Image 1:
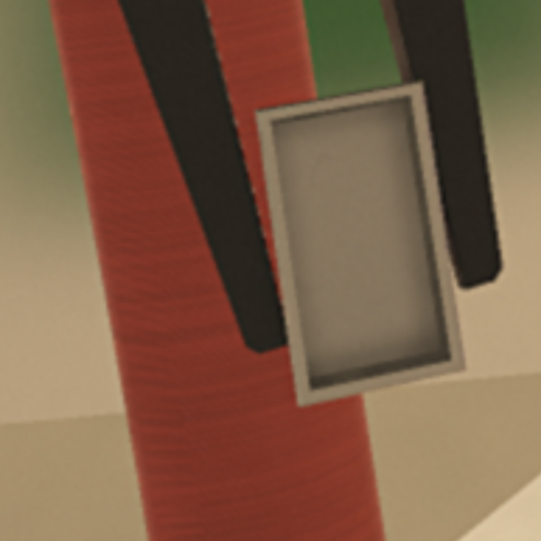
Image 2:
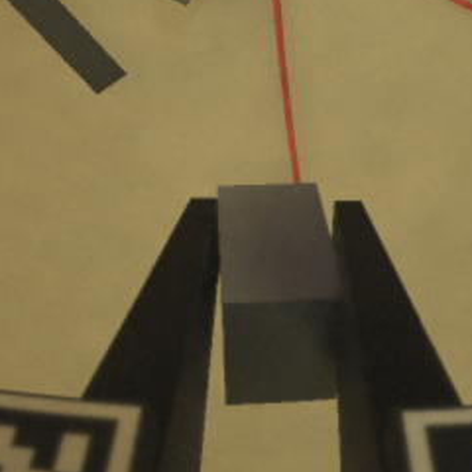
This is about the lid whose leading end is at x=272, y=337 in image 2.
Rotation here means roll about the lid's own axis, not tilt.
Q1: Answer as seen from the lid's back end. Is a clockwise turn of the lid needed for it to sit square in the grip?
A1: Yes
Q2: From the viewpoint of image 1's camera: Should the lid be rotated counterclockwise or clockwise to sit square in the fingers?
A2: Counterclockwise
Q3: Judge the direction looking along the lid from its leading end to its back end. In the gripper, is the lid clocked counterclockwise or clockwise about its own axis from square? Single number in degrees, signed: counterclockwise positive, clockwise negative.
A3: -5.7
